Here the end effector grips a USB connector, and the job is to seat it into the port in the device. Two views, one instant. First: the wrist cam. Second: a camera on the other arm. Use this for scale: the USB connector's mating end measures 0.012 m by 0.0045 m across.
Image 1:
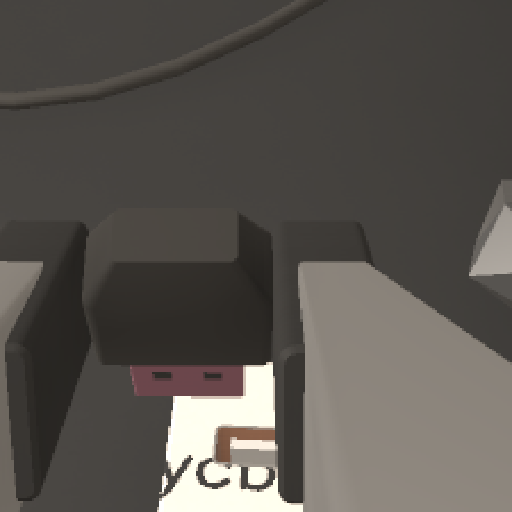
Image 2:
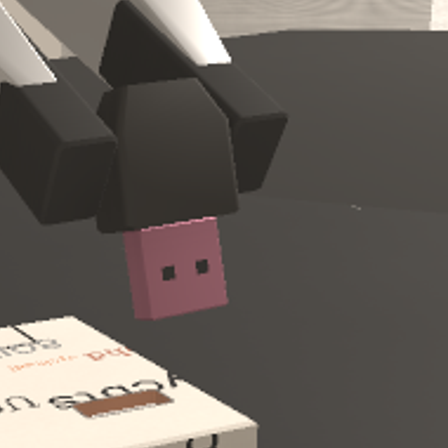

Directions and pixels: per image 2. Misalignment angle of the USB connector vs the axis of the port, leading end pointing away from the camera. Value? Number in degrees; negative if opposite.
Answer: -11.2
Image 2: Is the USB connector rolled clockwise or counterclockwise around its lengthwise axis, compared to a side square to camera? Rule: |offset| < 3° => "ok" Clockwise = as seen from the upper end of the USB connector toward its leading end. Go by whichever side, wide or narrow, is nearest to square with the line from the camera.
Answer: counterclockwise
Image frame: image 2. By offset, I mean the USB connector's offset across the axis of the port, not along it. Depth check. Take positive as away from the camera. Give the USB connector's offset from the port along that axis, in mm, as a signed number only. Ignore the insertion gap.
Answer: +4.0
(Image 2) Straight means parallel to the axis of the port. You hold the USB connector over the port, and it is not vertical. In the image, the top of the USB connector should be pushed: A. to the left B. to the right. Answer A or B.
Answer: B
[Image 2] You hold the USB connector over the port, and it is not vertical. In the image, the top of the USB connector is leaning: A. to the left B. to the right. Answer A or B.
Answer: A
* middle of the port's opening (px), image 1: x=270, y=447
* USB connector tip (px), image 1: x=190, y=379
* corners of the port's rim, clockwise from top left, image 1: x=218, y=427, x=325, y=431, x=324, y=467, x=214, y=462
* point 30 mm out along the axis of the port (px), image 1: x=269, y=269
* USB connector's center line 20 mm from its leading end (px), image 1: x=180, y=291
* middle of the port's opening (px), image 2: x=122, y=403
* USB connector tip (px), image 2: x=181, y=312
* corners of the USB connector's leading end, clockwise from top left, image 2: x=134, y=320, x=208, y=304, x=228, y=304, x=153, y=320
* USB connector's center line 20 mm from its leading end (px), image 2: x=160, y=163
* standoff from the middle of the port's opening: 11.5 mm
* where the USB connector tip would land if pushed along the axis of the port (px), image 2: x=181, y=393
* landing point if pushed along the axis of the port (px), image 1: x=195, y=440
